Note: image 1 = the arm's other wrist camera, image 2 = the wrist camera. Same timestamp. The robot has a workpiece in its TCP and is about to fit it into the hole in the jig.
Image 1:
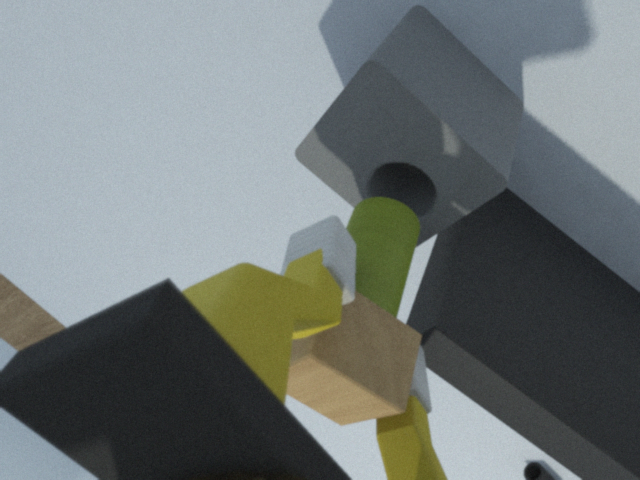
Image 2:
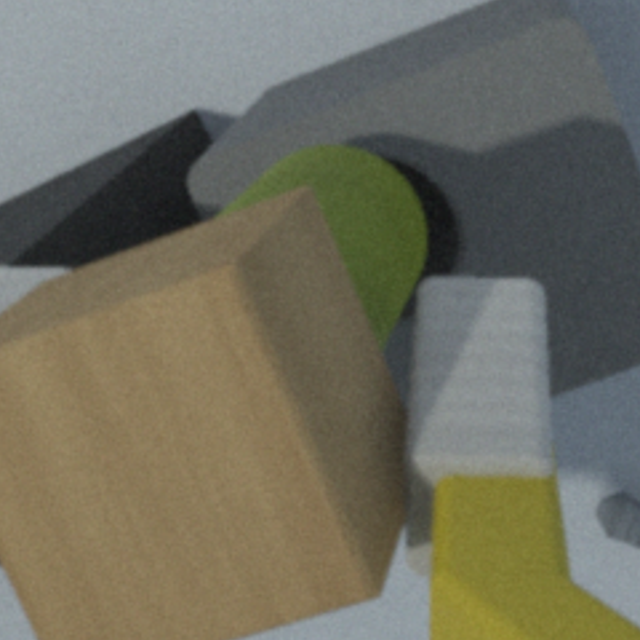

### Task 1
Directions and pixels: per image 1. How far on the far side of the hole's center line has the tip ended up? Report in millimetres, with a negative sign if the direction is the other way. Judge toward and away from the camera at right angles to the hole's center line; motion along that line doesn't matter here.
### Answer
+5
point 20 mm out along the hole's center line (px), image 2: x=353, y=303
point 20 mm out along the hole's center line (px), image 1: x=380, y=235
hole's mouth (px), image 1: x=401, y=193
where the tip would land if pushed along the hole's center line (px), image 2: x=345, y=210
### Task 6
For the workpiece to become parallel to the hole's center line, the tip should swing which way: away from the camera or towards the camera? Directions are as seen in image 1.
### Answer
away
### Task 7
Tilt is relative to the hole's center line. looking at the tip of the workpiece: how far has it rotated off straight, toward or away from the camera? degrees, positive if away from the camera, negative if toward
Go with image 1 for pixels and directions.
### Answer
-3.9°
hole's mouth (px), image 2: x=371, y=243
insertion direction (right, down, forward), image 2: [0.01, -0.17, 0.99]
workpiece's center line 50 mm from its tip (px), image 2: x=167, y=456
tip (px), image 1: x=385, y=223
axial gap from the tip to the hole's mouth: 9 mm
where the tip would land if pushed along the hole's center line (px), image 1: x=394, y=204
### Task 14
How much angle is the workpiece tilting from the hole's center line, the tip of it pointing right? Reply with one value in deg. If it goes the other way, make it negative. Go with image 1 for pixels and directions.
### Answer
-5.3
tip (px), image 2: x=335, y=235
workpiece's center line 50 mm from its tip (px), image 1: x=333, y=376
